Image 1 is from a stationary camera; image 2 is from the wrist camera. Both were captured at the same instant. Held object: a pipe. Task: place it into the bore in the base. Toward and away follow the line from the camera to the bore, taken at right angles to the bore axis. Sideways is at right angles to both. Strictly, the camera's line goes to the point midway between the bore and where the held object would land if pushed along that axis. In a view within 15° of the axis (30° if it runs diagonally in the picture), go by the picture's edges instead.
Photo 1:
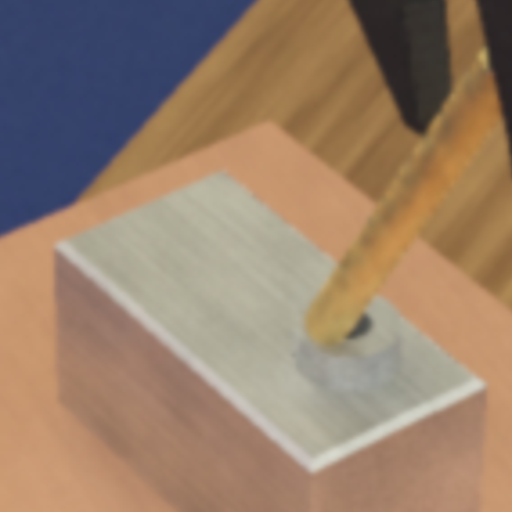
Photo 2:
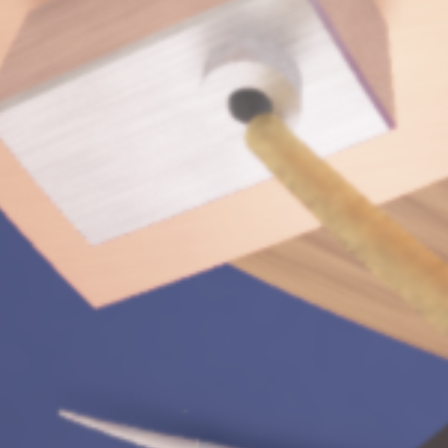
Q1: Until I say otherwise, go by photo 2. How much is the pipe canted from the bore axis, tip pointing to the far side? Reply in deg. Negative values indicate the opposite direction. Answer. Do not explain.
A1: +14
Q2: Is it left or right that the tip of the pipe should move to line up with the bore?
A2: Left
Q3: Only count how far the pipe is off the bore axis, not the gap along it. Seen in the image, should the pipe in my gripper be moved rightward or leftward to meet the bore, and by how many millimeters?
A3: Leftward, 3 mm
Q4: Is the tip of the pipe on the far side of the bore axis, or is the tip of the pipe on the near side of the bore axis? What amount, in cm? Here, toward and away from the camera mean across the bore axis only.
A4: Far side, 0.3 cm
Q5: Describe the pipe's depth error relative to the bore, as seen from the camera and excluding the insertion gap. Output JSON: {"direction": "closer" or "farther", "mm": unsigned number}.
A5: {"direction": "farther", "mm": 3}
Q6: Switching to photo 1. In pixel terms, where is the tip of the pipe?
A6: (326, 323)
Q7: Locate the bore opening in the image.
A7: (348, 322)
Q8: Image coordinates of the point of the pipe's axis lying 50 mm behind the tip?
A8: (411, 200)
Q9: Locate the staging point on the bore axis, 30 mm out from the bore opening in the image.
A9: (352, 167)
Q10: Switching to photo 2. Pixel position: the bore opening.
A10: (249, 106)
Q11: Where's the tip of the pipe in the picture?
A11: (264, 134)
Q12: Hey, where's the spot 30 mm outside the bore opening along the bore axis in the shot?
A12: (238, 245)
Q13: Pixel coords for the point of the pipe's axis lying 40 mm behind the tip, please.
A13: (411, 270)
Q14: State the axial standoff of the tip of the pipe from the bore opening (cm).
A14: 0.2 cm
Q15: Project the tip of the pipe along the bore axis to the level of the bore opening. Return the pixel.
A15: (264, 126)
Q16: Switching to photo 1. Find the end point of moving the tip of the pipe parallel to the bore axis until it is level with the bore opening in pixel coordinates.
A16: (326, 333)
